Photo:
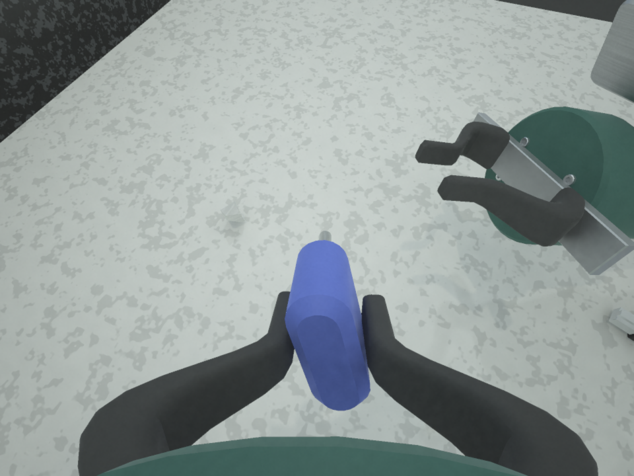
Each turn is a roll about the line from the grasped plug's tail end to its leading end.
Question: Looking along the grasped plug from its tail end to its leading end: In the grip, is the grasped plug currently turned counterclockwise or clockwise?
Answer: Counterclockwise

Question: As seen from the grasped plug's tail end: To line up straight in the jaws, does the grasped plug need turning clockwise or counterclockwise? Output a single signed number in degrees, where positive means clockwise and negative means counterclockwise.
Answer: 15
